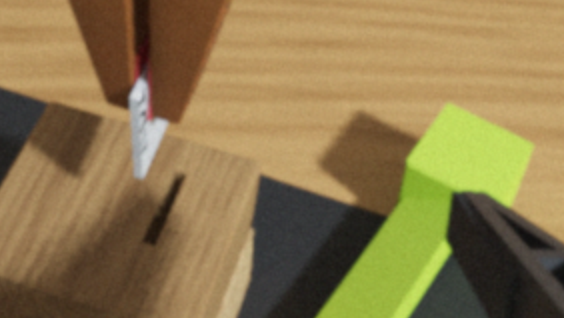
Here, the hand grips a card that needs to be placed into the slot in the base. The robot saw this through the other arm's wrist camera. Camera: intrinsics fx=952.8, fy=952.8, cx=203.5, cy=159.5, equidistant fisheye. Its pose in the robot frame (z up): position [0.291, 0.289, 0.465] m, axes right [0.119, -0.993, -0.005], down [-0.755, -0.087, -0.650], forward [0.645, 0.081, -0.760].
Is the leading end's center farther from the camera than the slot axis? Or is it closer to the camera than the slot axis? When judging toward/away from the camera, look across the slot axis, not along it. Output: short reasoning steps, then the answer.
Leading end at (155, 140), slot at (165, 207)
Gap along the axis ≈ 25.0 mm
Pushed straight in, it lands at (153, 200)
Its miss has a component of 6.3 px farther from the camera
Scale that way ≈ 2.97 px/mm
Offset = 6.3 / 2.97 = 2.1 mm
So: farther
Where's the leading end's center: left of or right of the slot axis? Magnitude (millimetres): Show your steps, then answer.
Leading end at (155, 140), slot at (165, 207)
Gap along the axis ≈ 25.0 mm
Pushed straight in, it lands at (153, 200)
Its miss has a component of 12.2 px left
Scale that way ≈ 3.7 px/mm
Offset = 12.2 / 3.7 = 3.3 mm
So: left, 3.3 mm
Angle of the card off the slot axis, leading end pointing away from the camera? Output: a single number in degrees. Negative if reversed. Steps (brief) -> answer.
Leading end at (155, 140)
10 mm back along its center line: (154, 116)
If it were straight, that would be at (156, 113)
The difference has a component of 2.9 px closer to the camera
At about 3.08 px/mm, that's 2.9 / 3.08 = 0.9 mm
Its tail end leans asin(0.9 / 10) = 5° that way, so its leading end points farther from the camera
So: 5
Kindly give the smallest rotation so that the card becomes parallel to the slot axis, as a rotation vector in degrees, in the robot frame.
[2, 6, 0]
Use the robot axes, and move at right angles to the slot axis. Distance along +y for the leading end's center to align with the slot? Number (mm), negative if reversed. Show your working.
Move right ≈ 3.3 mm, along [0.11, -0.99, -0.07]
Move farther from the camera ≈ -2.1 mm, along [0.99, 0.11, 0.02]
y: 3.3 × -0.99 + -2.1 × 0.11 = -3.5 mm
So: -3.5
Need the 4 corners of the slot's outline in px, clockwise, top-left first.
(174, 170), (187, 174), (155, 246), (141, 241)
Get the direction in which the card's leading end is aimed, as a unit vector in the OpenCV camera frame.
[-0.03, 0.56, 0.83]
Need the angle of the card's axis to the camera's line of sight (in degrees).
35°
